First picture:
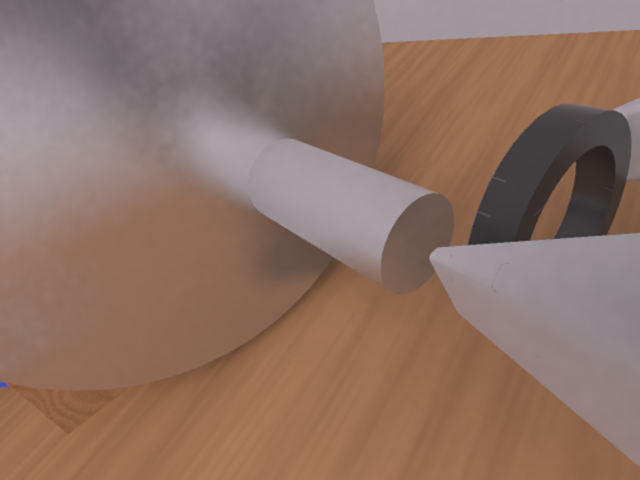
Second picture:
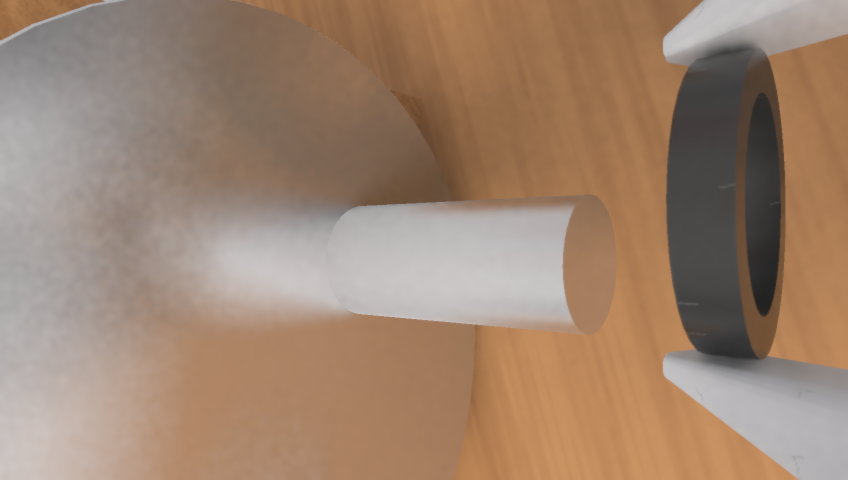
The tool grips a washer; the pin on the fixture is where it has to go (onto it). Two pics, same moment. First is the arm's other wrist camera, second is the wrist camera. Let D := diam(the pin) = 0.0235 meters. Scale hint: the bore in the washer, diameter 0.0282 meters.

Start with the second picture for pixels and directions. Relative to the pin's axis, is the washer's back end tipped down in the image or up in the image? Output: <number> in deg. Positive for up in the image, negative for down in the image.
0
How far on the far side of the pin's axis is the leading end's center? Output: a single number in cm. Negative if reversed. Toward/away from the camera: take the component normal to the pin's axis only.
-1.12
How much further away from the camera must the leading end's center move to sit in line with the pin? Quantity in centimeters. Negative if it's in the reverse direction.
1.12
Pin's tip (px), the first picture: (419, 245)
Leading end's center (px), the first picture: (532, 215)
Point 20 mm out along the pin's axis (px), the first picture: (502, 285)
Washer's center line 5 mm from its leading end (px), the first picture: (560, 225)
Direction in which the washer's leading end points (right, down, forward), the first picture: [-0.63, -0.37, 0.69]
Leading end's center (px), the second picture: (707, 207)
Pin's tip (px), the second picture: (592, 264)
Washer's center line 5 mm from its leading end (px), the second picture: (748, 205)
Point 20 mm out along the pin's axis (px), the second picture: (721, 266)
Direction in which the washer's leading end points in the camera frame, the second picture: [-0.80, 0.00, 0.60]
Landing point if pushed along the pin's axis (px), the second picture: (563, 212)
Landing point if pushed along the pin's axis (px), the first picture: (439, 182)
